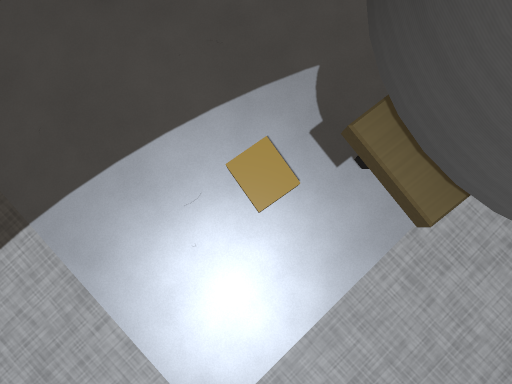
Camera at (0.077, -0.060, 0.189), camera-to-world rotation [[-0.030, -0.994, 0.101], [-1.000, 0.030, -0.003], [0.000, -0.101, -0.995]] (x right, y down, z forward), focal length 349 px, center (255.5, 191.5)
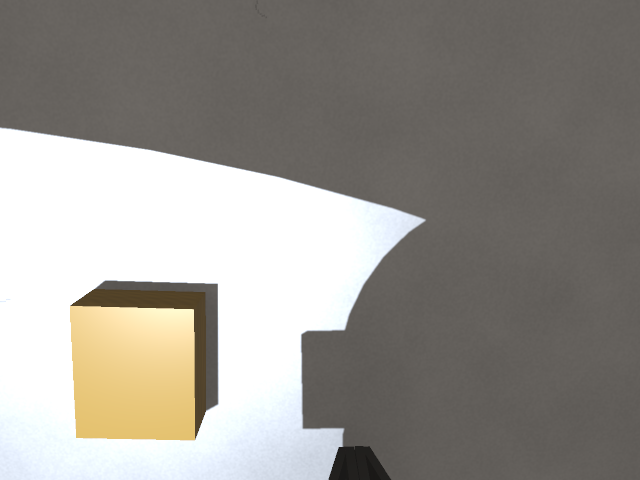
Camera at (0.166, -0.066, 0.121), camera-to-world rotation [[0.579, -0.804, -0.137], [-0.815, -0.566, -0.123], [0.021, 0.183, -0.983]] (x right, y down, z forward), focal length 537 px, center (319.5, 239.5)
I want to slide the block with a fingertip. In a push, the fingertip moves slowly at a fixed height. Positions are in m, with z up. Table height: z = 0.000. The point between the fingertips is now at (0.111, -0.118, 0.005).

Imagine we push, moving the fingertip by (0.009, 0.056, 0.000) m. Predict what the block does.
It slides, and turns counterclockwise by about 30° (seen from above).
